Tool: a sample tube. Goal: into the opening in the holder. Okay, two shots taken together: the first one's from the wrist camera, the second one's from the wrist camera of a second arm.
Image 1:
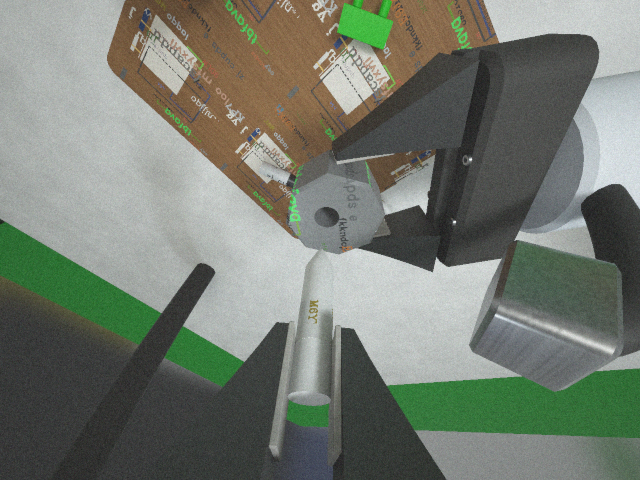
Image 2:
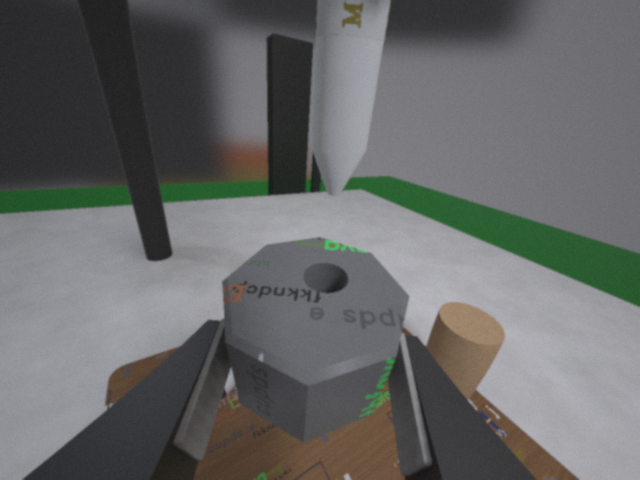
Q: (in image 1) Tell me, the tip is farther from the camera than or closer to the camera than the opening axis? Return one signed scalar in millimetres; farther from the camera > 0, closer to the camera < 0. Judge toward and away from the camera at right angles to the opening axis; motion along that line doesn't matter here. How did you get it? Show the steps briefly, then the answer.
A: Image 1: tip at [321, 251], opening at [326, 217]
Image 2: tip at [333, 193], opening at [325, 276]
Let g be the gap along the axis, d the offset away from image 1's camera, and s the offset to the right in image 1
s ≈ -1.4 mm
In image 1 it looks 13.8 mm out along the axis: 0.59 g + 0.81 d + 0.01 s = 13.8
In image 2 it looks -0.2 mm across the axis (right is positive): -0.99 d - 0.15 s = -0.2
Solving: g = 22.8 mm, d = 0.4 mm
=> 0.4
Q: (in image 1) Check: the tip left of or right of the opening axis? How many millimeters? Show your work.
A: Tip at [321, 251], opening at [326, 217]
Gap along the axis ≈ 22.7 mm
Pushed straight in, it lands at [323, 218]
Its miss has a component of 2.9 px left
Scale that way ≈ 2.13 px/mm
Offset = 2.9 / 2.13 = 1.4 mm
=> left, 1.4 mm
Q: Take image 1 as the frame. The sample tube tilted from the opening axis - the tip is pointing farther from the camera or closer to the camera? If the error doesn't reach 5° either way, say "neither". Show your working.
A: If it were straight, the sample tube would be seen about 44° from end-on
It's seen about 44° from end-on
Its tail end leans 44 - 44 = 0°
=> neither
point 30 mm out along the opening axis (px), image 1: [323, 264]
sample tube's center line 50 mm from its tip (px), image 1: [309, 389]
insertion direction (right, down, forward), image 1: [0.06, -0.66, 0.75]
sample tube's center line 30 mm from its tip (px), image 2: [352, 7]
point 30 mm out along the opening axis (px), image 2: [338, 161]
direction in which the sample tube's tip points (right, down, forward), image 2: [-0.07, 0.84, 0.54]
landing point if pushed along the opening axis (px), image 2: [325, 273]
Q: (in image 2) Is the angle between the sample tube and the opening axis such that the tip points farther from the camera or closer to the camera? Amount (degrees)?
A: 0°
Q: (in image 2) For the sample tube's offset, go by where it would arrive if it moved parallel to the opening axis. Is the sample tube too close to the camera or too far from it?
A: Too far
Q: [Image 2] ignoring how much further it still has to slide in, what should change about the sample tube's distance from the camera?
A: make it closer
